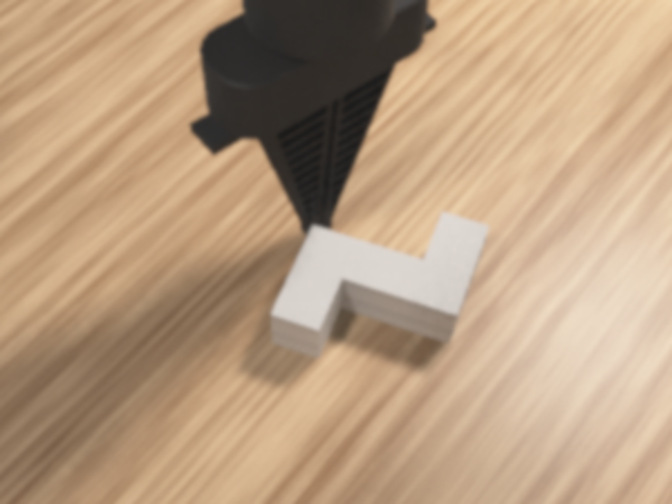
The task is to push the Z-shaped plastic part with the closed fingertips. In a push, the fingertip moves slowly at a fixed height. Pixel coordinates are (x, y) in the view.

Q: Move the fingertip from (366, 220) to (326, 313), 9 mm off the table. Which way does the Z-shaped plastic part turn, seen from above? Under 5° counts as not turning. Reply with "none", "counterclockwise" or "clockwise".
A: counterclockwise
